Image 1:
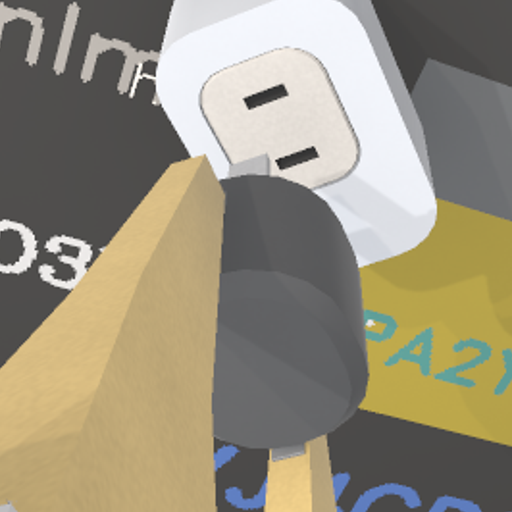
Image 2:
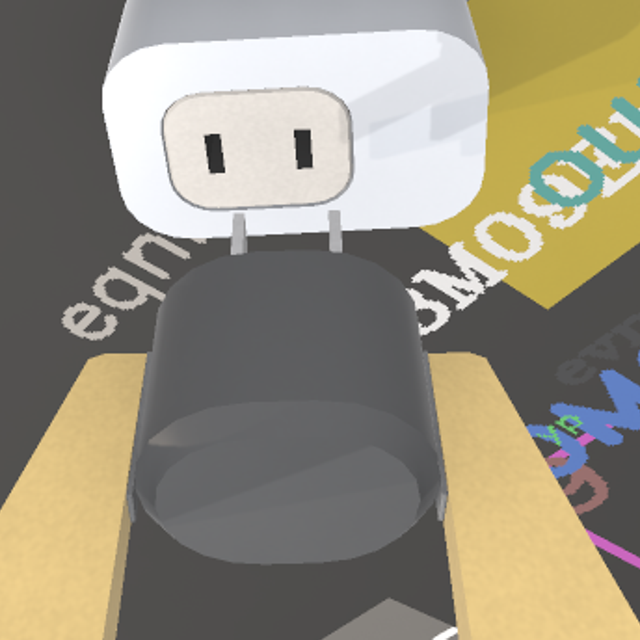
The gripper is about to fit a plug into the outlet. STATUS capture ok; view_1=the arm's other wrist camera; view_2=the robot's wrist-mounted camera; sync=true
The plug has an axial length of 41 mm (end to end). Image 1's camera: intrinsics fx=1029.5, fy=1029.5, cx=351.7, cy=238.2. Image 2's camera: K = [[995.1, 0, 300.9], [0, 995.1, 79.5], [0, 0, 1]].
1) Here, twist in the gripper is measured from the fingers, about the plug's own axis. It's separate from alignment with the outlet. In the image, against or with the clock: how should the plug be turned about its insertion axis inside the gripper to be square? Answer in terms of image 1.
with the clock
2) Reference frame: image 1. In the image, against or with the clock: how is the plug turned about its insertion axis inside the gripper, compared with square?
against the clock
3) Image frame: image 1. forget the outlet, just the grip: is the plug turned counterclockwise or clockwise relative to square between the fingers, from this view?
counterclockwise
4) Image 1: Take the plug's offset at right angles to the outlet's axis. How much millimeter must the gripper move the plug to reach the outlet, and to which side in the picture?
2.1 mm to the right
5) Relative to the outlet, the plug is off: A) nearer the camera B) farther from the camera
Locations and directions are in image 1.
B
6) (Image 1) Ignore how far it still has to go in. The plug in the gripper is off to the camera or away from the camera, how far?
Away from the camera, 5.2 mm.
